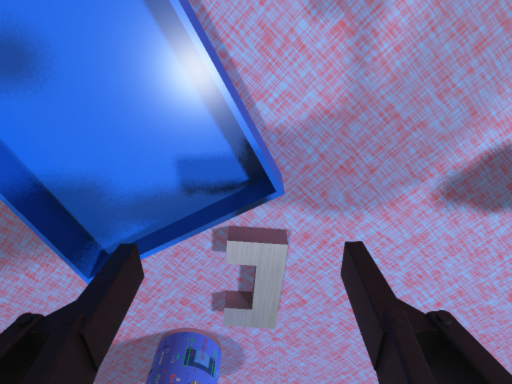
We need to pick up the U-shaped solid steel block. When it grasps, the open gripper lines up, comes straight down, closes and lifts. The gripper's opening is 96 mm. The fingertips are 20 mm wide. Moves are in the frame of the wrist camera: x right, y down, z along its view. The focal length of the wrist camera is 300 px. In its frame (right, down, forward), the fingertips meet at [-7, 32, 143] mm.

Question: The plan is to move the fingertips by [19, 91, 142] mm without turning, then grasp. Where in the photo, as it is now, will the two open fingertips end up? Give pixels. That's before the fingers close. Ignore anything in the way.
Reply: [218, 321] and [319, 321]

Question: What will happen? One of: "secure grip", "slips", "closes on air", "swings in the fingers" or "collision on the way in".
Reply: slips
